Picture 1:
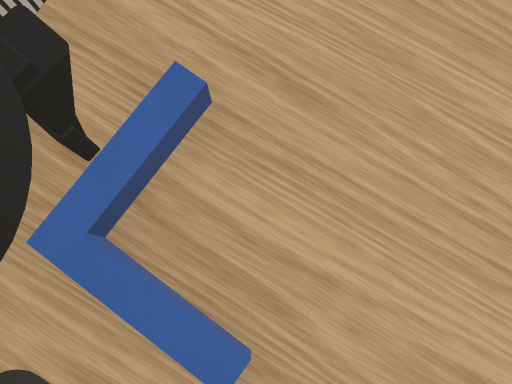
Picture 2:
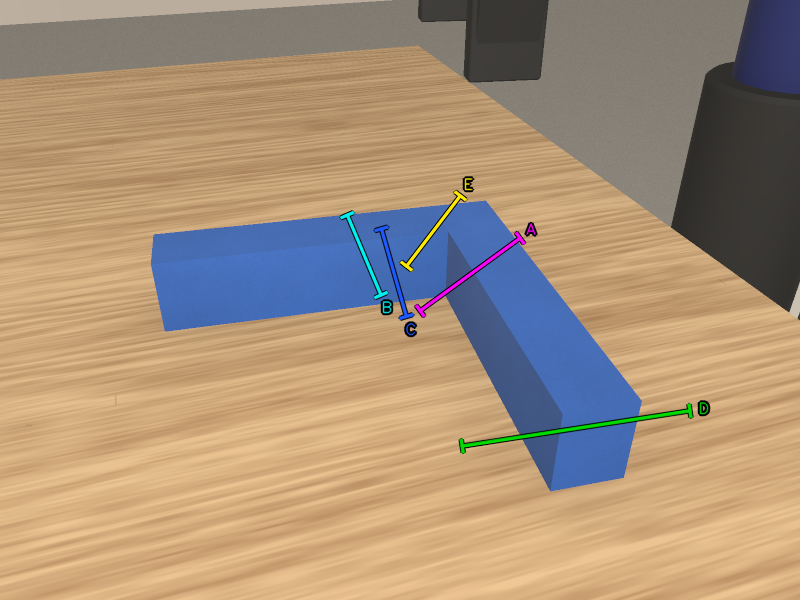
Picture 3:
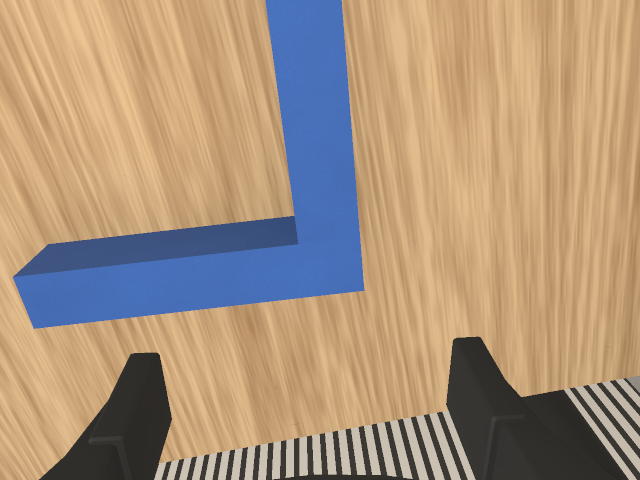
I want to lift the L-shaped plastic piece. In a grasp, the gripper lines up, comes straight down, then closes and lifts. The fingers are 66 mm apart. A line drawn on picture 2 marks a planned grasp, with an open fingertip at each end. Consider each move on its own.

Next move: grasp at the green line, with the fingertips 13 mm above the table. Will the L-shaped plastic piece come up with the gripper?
Yes.

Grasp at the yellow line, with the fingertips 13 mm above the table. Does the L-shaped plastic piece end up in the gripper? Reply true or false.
false
